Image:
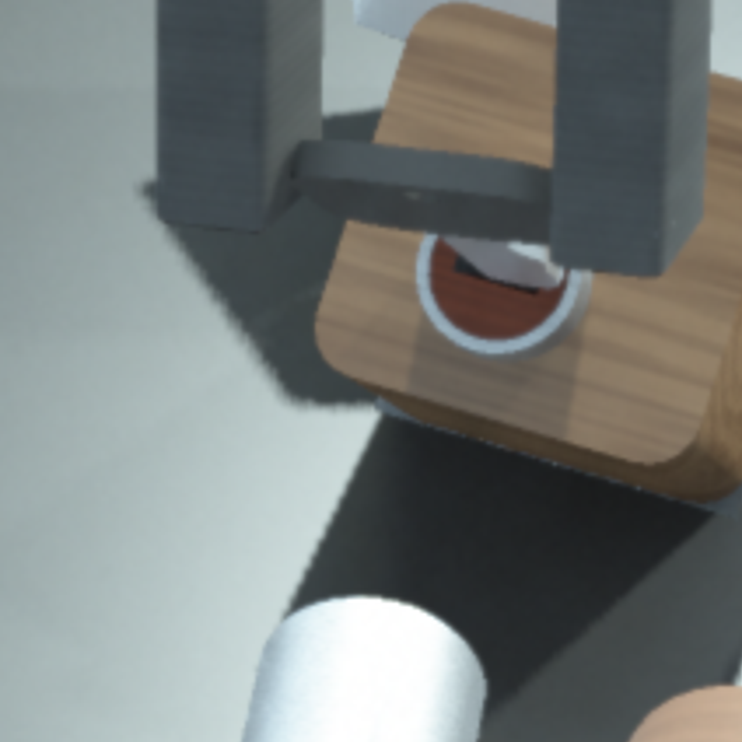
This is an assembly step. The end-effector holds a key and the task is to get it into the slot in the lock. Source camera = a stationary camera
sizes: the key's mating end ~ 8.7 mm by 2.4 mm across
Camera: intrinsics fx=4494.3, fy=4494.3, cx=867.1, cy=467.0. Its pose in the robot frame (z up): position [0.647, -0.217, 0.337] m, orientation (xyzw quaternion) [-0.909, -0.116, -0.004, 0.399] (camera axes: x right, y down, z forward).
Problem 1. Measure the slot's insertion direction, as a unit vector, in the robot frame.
[0.07, 0.65, -0.75]
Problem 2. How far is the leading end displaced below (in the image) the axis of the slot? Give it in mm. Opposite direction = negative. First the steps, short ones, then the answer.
Leading end at (538, 275), slot at (498, 269)
Gap along the axis ≈ 4.0 mm
Pushed straight in, it lands at (546, 281)
Its miss has a component of 13.2 px down in the image
Scale that way ≈ 9.74 px/mm
Offset = 13.2 / 9.74 = 1.4 mm
Answer: 1.4
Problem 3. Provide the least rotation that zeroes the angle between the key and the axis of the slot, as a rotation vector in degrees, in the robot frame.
[0, 0, 0]
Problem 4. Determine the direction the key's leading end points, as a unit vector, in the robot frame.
[0.07, 0.65, -0.75]
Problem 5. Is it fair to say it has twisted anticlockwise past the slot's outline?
Yes
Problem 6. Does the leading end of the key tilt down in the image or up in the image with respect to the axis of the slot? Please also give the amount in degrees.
0°
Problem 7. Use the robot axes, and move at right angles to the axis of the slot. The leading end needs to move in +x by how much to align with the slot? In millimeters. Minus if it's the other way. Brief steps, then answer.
Move right ≈ -4.9 mm, along [0.97, 0.13, 0.20]
Move down in the image ≈ -1.4 mm, along [0.22, -0.75, -0.63]
x: -4.9 × 0.97 + -1.4 × 0.22 = -5.1 mm
Answer: -5.1
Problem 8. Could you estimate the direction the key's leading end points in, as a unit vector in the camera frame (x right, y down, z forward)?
[0.13, 0.13, 0.98]
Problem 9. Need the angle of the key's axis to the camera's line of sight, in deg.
15°
